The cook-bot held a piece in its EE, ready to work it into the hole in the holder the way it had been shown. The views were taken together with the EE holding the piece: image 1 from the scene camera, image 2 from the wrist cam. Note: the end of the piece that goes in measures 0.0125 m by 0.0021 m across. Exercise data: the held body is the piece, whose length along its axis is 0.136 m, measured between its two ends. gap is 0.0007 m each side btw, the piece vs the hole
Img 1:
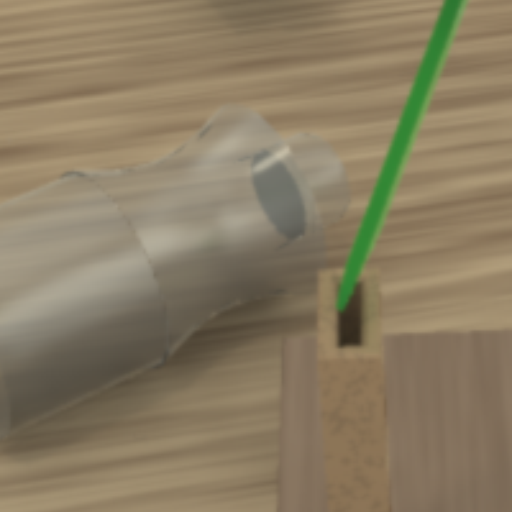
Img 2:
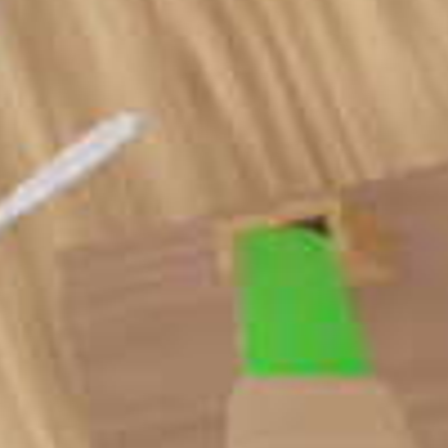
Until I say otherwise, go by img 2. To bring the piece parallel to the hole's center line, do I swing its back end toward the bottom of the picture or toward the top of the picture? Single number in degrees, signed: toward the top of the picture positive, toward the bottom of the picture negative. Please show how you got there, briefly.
Tip at (277, 231)
50 mm back along its center line: (296, 335)
If it were straight, that would be at (189, 189)
The difference has a component of 143.4 px toward the bottom of the picture
At about 9.06 px/mm, that's 143.4 / 9.06 = 15.8 mm
Its back end leans asin(15.8 / 50) = 18° that way, so its tip points toward the top of the picture
Answer: +18
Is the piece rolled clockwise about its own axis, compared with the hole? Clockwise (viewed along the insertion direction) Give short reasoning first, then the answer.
Across its tip, its midline runs from (250, 230) to (304, 231)
Matched to the hole, that would run from (251, 237) to (303, 225)
So it's rolled about 14° clockwise
Answer: Yes
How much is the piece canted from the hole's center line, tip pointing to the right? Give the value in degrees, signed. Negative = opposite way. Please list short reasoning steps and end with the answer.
Tip at (277, 231)
50 mm back along its center line: (296, 335)
If it were straight, that would be at (189, 189)
The difference has a component of 101.4 px to the right
At about 8.85 px/mm, that's 101.4 / 8.85 = 11.5 mm
Its back end leans asin(11.5 / 50) = 13° that way, so its tip points to the left
Answer: -13
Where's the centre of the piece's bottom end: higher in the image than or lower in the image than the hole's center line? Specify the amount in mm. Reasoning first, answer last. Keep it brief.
Tip at (277, 231), hole at (280, 235)
Gap along the axis ≈ 2.2 mm
Pushed straight in, it lands at (280, 232)
Its miss has a component of 3.0 px toward the top of the picture
Scale that way ≈ 6.92 px/mm
Offset = 3.0 / 6.92 = 0.4 mm
Answer: 0.4 mm higher
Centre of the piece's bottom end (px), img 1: (344, 297)
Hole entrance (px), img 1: (349, 310)
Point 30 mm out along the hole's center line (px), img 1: (337, 120)
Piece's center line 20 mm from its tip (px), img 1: (394, 166)
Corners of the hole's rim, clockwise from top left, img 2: (232, 234), (324, 213), (329, 236), (237, 257)
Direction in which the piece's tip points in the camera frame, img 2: [-0.15, -0.19, 0.97]
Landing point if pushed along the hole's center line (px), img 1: (345, 310)
